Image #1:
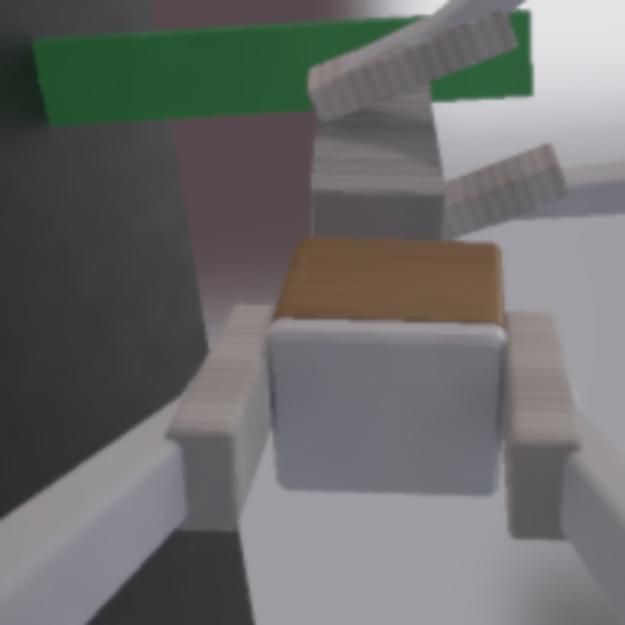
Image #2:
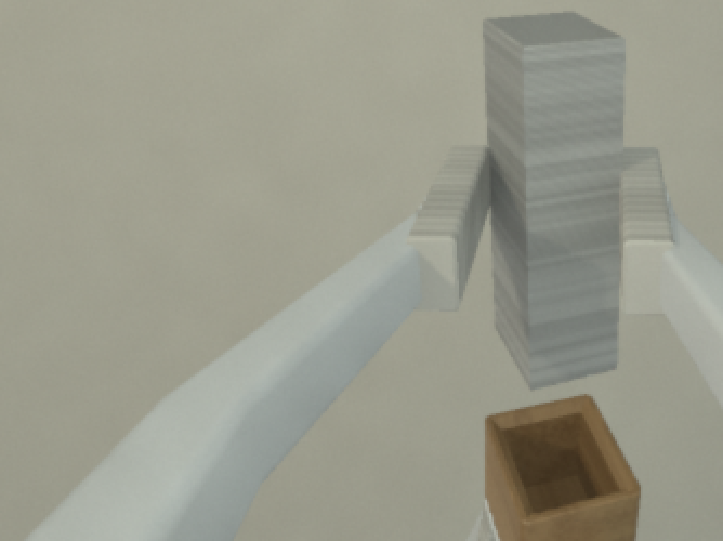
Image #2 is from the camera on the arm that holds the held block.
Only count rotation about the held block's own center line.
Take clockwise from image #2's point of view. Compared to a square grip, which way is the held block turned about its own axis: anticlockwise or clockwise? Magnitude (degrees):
Anticlockwise, 24 deg

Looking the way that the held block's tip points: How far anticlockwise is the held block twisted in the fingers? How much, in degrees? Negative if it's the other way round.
24

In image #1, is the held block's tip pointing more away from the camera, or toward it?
Toward

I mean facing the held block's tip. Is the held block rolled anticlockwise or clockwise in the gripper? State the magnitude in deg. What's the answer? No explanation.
Clockwise, 24 deg

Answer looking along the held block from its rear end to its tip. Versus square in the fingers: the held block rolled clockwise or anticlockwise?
Anticlockwise
